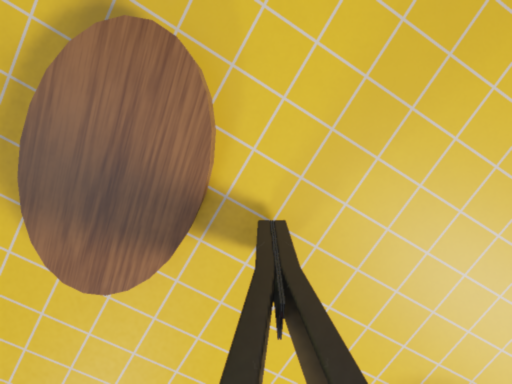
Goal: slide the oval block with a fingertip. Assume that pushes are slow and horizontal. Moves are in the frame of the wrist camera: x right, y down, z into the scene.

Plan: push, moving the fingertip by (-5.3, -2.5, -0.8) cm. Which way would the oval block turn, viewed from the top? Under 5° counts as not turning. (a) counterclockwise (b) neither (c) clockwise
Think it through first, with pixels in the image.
The push goes from (271, 237) to (149, 181).
In the image, it goes mostly left.
The center of mass is at (122, 169).
The push's line passes through the center of mass.
Pushing left, through the center of mass, slides it with almost no turn.
Answer: b
